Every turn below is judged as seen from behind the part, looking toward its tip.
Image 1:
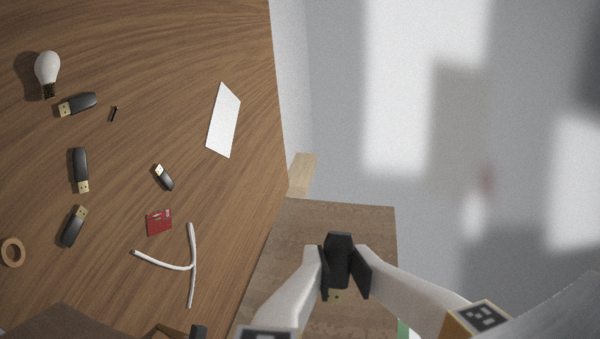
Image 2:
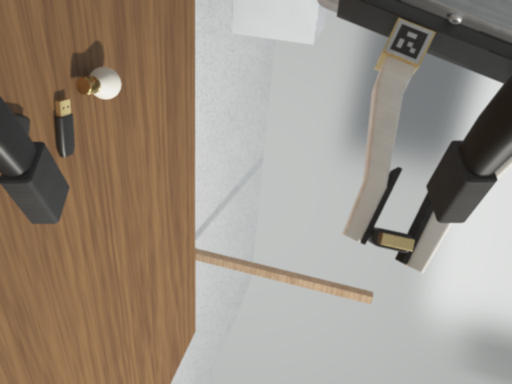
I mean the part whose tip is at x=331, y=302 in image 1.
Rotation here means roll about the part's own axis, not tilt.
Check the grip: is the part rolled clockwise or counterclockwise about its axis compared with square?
Clockwise

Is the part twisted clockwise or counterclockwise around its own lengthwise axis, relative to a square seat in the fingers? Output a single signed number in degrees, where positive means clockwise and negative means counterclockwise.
14
